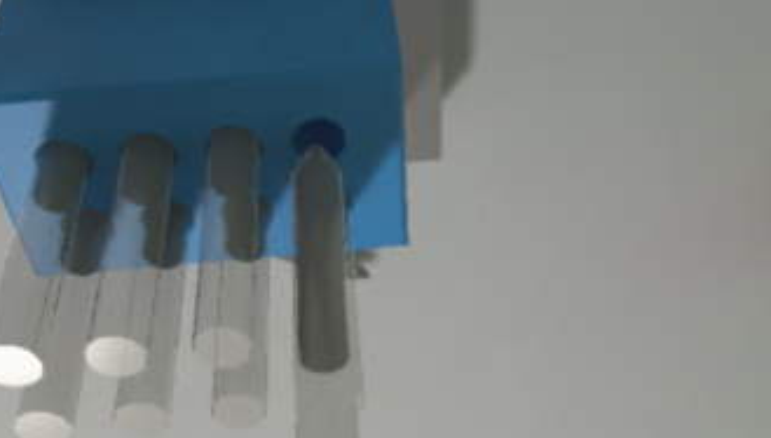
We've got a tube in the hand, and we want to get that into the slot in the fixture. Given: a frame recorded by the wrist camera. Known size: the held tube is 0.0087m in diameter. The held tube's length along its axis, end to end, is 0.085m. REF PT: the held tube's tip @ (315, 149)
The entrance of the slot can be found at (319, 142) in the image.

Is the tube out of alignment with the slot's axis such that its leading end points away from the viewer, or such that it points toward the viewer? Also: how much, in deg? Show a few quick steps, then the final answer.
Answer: If it were straight, the tube would be seen about 36° from end-on
It's seen about 38° from end-on
Its tail end leans 38 - 36 = 2° away from the viewer, so its leading end points toward the viewer
=> 2 degrees toward
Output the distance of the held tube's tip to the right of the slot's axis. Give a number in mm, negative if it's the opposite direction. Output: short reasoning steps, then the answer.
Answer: Leading end at (315, 149), slot at (319, 142)
Gap along the axis ≈ 0.2 mm
Pushed straight in, it lands at (315, 148)
Its miss has a component of 3.9 px to the left
Scale that way ≈ 5.63 px/mm
Offset = 3.9 / 5.63 = 0.7 mm
=> -0.7
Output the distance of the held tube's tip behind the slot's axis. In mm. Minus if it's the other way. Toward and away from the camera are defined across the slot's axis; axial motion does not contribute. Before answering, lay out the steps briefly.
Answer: Leading end at (315, 149), slot at (319, 142)
Gap along the axis ≈ 0.2 mm
Pushed straight in, it lands at (315, 148)
Its miss has a component of 6.1 px away from the viewer
Scale that way ≈ 4.62 px/mm
Offset = 6.1 / 4.62 = 1.3 mm
=> 1.3
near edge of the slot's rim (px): (318, 119)
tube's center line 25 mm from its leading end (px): (319, 247)
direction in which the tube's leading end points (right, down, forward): [-0.07, -0.75, 0.66]
